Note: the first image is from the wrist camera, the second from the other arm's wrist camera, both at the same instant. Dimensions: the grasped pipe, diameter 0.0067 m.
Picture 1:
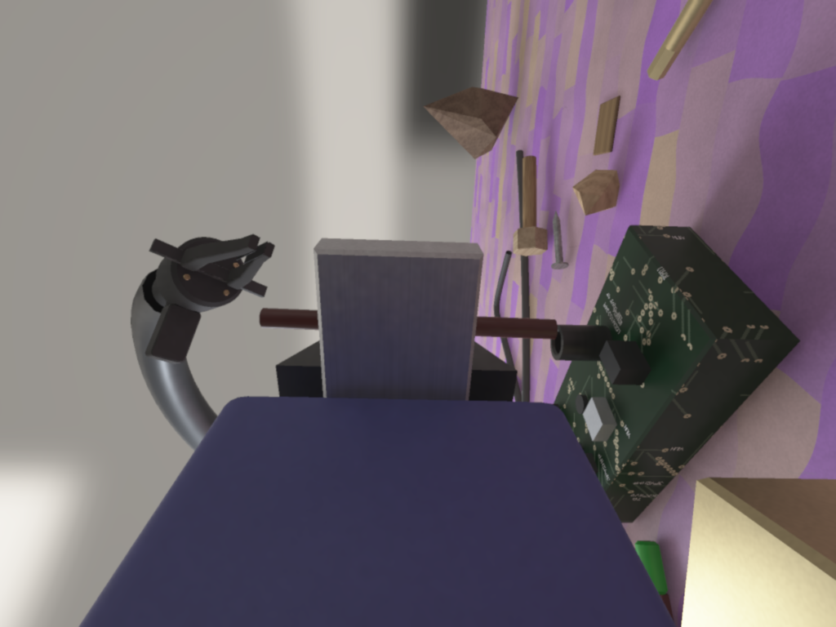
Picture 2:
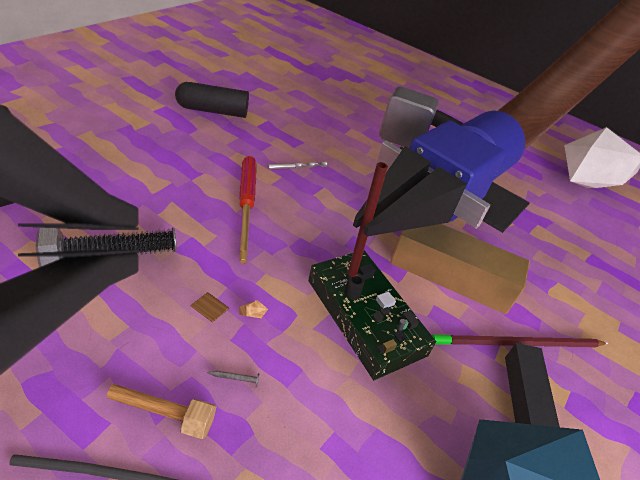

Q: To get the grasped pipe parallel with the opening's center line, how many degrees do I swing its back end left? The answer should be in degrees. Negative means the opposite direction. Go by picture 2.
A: -1

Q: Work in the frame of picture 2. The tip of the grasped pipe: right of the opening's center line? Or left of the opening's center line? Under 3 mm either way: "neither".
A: left

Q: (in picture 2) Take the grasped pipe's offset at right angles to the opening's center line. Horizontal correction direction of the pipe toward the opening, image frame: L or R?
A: R

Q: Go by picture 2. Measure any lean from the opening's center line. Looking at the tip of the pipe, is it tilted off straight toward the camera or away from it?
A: Away

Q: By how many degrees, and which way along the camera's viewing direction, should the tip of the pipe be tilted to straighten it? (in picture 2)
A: 2° toward the camera

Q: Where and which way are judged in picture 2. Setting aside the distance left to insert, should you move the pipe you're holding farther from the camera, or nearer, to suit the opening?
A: Nearer

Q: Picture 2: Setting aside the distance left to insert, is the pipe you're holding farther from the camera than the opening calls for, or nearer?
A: Farther
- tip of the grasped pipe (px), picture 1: (554, 329)
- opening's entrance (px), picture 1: (556, 342)
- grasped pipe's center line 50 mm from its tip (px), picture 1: (402, 323)
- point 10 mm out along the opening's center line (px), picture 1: (526, 341)
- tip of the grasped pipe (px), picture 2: (352, 273)
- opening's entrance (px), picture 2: (356, 279)
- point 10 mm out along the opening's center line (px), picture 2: (359, 269)
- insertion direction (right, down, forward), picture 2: [-0.16, 0.71, 0.68]
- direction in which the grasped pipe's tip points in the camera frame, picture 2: [-0.14, 0.69, 0.71]
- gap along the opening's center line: 1.6 mm
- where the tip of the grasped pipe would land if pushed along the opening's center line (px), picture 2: (351, 274)
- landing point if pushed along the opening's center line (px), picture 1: (559, 329)
